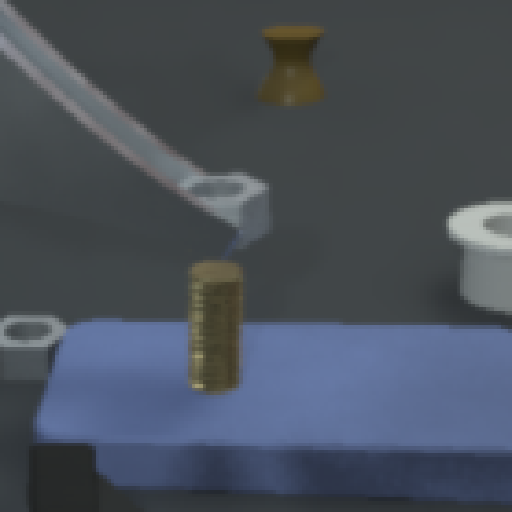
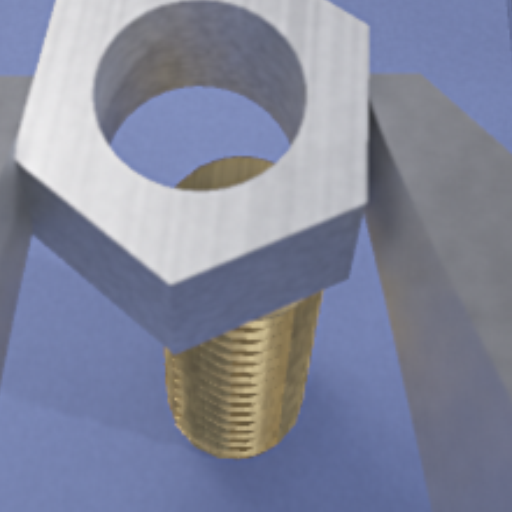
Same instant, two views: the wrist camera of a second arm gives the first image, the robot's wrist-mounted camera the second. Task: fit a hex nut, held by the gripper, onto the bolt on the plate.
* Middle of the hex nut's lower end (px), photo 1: [217, 234]
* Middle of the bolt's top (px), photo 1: [216, 269]
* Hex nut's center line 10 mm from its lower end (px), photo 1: [216, 190]
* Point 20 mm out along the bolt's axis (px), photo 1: [217, 181]
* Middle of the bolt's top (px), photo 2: [244, 230]
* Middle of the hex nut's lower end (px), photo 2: [200, 172]
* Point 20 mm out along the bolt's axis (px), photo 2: [256, 60]
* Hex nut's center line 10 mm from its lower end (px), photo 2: [199, 90]
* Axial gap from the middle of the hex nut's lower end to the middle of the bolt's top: 7.1 mm
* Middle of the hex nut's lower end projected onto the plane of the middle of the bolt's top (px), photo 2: [199, 225]
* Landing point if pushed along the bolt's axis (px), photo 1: [216, 264]

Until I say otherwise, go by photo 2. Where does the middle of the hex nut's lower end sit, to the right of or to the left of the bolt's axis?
Left

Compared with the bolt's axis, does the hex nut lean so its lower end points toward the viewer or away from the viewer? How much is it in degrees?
Away, 2.2°

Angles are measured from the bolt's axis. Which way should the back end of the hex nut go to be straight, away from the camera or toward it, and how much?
Away from the camera, 2.2 degrees.
